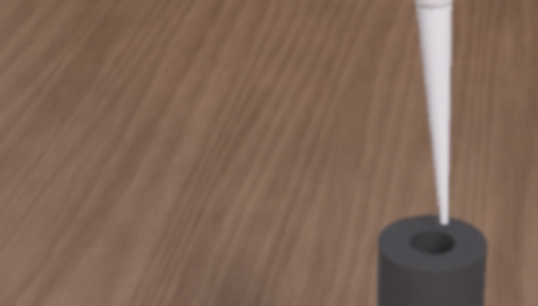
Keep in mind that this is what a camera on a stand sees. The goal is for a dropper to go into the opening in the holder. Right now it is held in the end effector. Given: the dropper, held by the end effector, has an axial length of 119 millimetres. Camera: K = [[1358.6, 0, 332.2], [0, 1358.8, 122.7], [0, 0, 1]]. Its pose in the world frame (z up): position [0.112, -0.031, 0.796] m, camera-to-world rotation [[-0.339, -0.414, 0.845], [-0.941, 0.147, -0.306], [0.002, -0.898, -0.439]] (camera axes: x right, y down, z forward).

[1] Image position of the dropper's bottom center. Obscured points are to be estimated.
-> (444, 222)

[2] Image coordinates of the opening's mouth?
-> (432, 242)

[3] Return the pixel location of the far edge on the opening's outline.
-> (433, 230)

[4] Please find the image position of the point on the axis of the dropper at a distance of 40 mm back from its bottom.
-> (435, 39)

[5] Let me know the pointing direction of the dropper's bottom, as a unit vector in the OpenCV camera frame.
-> [0.07, 0.94, 0.33]

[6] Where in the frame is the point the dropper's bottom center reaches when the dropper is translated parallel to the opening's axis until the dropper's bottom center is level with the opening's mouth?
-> (443, 234)

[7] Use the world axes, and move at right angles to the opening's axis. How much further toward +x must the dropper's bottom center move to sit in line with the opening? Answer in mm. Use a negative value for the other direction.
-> -2.0

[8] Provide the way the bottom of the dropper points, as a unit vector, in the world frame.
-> [-0.13, -0.03, -0.99]

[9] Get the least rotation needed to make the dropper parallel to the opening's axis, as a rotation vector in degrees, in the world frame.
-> [2, -8, 0]

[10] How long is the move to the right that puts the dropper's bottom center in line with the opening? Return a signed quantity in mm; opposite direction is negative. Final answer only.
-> -2.2

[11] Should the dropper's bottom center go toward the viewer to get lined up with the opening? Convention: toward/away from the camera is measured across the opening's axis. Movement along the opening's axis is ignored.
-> yes

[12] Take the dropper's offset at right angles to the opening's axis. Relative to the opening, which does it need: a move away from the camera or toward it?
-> toward

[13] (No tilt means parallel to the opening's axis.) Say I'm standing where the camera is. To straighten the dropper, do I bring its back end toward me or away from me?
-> Toward

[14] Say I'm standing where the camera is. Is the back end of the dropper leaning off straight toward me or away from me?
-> Away
